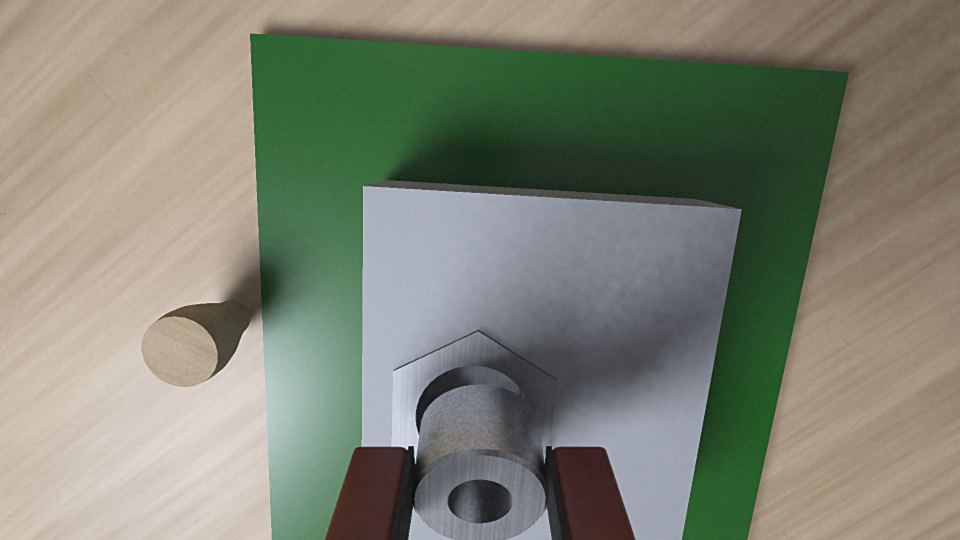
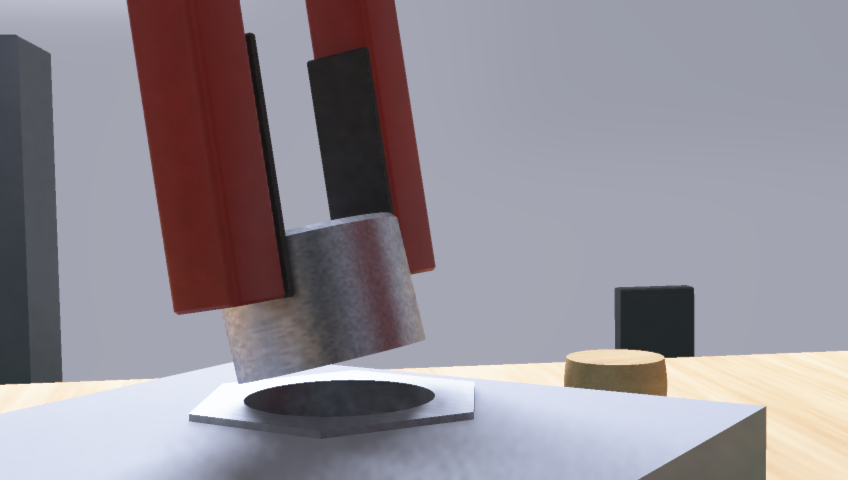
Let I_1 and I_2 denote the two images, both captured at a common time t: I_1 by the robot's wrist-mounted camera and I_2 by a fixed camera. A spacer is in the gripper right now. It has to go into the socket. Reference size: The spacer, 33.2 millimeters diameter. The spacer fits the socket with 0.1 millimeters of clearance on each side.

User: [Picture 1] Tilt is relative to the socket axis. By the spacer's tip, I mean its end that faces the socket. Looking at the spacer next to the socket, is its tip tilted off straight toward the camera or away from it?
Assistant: Its tip is tilted off toward the camera.
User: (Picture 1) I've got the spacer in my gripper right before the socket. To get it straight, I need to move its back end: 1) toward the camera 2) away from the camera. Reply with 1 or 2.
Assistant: 1
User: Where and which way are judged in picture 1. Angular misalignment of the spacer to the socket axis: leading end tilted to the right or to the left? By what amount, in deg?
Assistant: 0 degrees
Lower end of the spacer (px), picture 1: [479, 430]
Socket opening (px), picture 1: [472, 418]
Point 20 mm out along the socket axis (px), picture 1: [471, 460]
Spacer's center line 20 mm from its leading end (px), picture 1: [480, 492]
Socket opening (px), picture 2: [339, 396]
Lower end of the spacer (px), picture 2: [332, 361]
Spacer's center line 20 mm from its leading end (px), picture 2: [306, 248]
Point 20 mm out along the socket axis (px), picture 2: [337, 282]
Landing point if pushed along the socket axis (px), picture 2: [333, 399]
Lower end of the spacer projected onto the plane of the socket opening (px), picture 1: [479, 418]
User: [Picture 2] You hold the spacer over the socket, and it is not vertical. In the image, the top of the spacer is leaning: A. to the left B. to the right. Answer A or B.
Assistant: A
